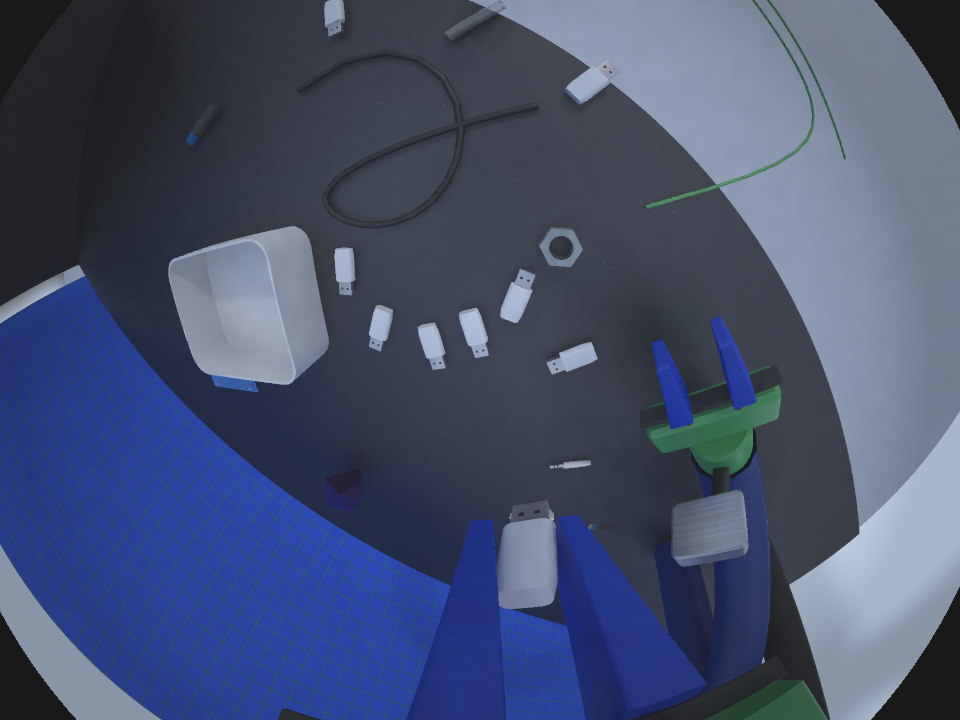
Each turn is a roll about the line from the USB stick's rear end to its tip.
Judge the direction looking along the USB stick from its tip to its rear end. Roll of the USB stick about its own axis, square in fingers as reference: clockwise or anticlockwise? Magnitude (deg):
Clockwise, 16.6°
